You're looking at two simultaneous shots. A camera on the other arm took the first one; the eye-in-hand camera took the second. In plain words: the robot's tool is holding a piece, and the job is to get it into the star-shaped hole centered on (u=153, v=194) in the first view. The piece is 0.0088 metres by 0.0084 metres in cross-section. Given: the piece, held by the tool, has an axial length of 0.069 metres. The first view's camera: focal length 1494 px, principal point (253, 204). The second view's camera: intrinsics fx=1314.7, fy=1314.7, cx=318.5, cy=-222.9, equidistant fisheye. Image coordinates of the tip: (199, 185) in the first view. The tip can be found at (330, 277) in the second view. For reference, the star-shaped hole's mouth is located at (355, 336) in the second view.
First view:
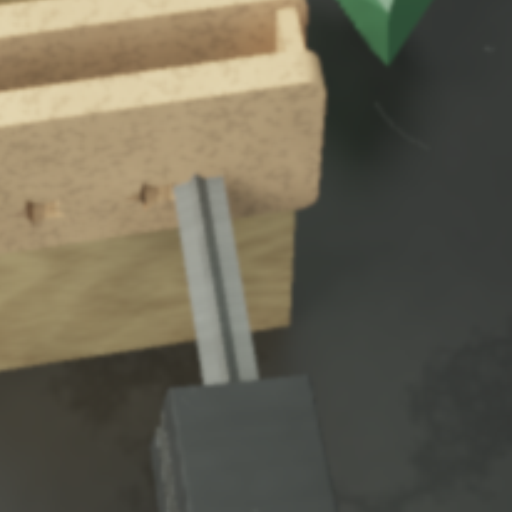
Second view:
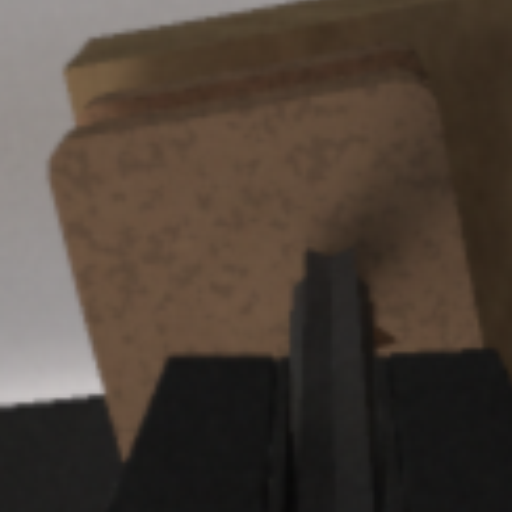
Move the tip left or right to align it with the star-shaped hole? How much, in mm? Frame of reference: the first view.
left, 8.1 mm
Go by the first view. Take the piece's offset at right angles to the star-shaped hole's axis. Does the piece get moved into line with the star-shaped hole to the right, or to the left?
left
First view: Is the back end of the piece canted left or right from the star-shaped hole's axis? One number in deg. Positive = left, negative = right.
0
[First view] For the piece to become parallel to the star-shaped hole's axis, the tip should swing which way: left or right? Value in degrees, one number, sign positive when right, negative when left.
0
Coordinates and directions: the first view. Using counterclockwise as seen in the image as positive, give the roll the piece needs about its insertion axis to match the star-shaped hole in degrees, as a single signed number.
10
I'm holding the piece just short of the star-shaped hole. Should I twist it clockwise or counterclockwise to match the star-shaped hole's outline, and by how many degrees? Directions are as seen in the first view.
Counterclockwise, 10 degrees.
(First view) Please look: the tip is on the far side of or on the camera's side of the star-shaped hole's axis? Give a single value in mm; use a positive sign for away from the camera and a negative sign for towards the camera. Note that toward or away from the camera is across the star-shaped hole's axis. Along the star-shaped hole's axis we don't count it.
-1.2
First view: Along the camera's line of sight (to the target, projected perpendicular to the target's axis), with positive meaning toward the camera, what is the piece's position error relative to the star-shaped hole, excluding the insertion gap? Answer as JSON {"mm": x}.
{"mm": 1.2}
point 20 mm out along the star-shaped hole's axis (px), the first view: (169, 299)
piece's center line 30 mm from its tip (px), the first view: (226, 344)
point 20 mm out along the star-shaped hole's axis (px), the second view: (360, 415)
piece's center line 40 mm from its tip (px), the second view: (334, 444)
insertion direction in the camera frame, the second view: [0.00, 0.00, 1.00]
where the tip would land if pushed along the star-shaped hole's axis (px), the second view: (330, 276)
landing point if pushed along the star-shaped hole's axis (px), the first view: (199, 184)
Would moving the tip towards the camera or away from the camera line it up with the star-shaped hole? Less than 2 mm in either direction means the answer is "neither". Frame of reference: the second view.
away
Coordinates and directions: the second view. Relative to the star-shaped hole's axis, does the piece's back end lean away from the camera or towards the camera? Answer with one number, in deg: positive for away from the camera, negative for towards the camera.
0
